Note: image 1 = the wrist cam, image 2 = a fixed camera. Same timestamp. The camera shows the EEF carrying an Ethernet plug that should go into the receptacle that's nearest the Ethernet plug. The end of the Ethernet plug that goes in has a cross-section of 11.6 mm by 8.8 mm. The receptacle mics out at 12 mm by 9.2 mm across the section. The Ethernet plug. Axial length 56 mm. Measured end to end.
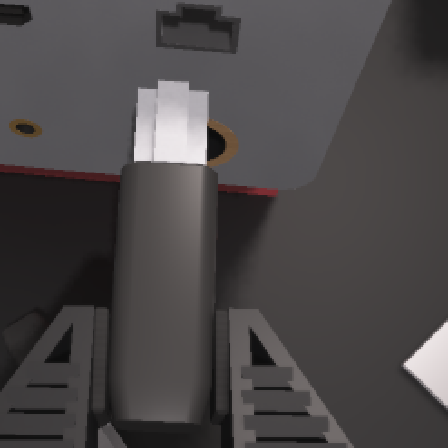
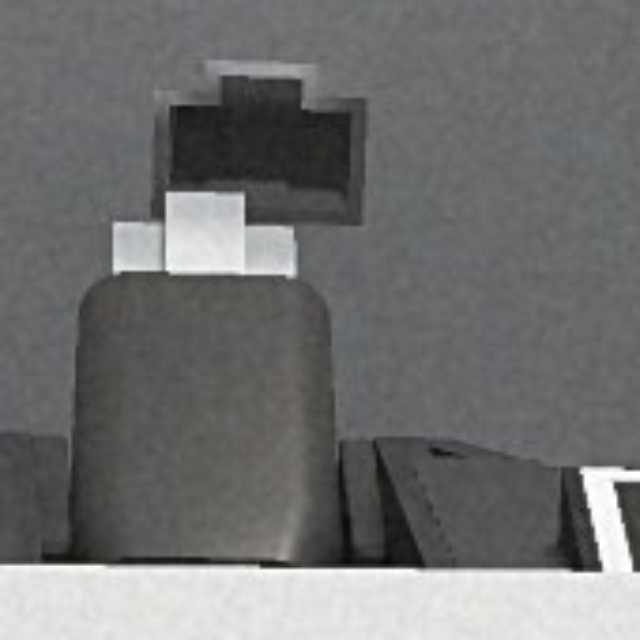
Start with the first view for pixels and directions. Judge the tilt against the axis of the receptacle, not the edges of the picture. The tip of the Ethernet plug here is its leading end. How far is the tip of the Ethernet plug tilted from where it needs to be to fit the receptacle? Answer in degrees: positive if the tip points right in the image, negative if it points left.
-2.3°

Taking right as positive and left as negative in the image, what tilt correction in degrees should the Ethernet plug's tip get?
2.3°

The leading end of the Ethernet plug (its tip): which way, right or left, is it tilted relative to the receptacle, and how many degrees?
Left, 2.3°

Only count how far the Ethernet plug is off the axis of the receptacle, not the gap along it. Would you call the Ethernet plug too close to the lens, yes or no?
No

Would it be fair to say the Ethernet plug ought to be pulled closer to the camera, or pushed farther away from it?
pulled

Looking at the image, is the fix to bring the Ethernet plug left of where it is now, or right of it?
The fix is to bring it right.

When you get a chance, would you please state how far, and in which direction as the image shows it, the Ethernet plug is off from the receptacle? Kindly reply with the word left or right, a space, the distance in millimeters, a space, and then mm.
left 3.1 mm

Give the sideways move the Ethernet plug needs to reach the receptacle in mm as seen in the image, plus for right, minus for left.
+3.1 mm
